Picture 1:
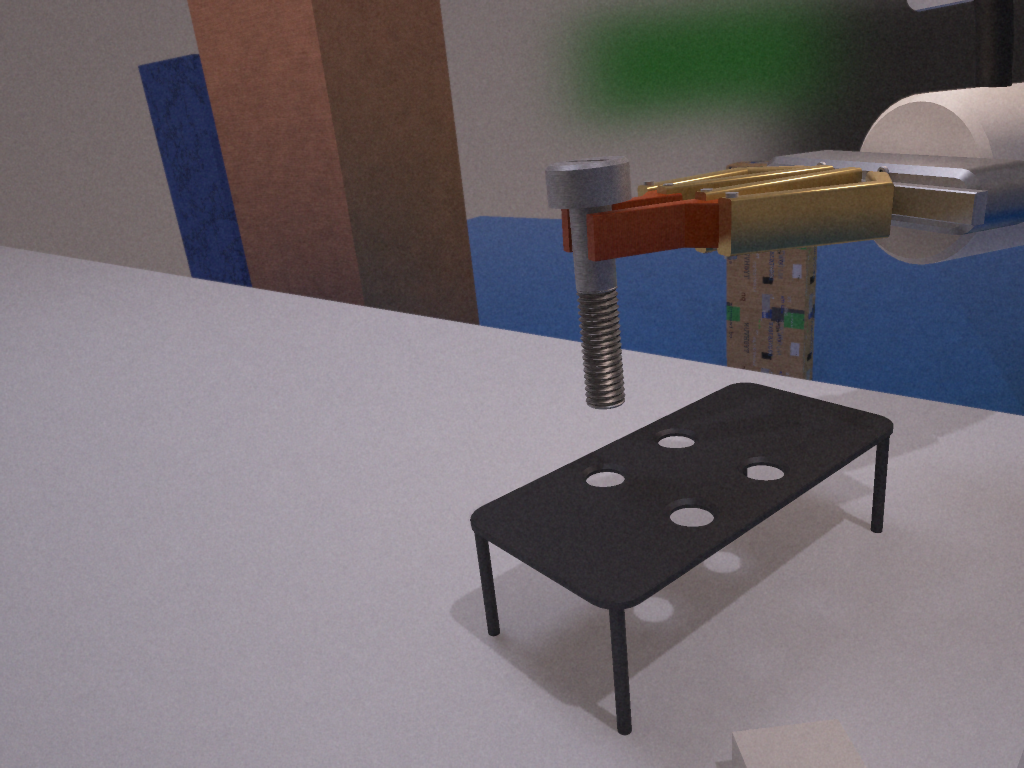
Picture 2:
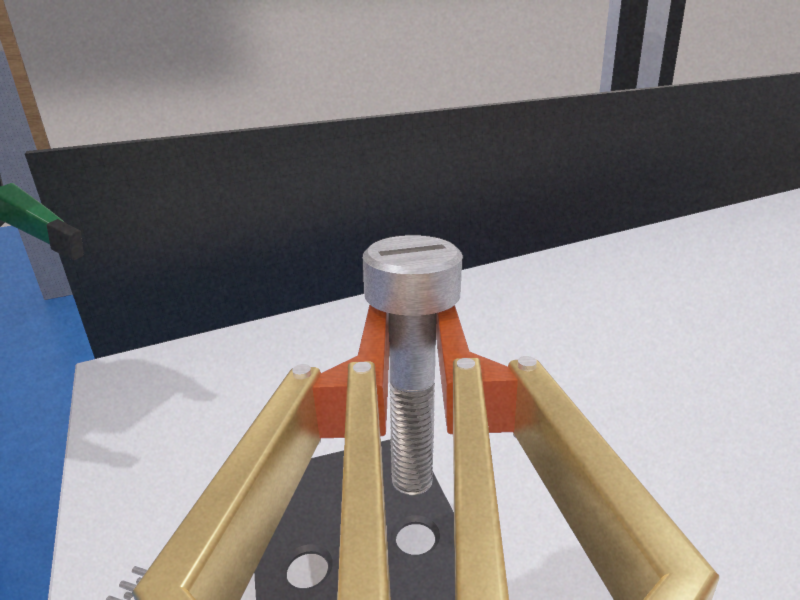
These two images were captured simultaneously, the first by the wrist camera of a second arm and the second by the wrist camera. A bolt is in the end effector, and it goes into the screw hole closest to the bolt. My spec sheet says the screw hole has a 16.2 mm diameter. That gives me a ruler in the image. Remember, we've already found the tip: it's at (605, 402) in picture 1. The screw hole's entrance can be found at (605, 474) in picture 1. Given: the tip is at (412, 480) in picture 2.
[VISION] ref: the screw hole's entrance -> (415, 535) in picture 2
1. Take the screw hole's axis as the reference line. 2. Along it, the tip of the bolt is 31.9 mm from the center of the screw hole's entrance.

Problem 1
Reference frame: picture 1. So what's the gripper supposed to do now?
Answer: Move the bolt 2.2 mm left and 0.8 mm towards the camera. Then push it straight in.
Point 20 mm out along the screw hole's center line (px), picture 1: (602, 430)
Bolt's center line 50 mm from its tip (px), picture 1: (596, 279)
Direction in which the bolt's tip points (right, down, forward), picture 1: [0.11, 0.94, 0.33]
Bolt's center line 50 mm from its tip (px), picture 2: (412, 369)
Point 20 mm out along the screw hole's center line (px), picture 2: (413, 499)
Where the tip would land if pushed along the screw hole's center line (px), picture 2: (414, 539)
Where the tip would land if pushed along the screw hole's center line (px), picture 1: (610, 473)
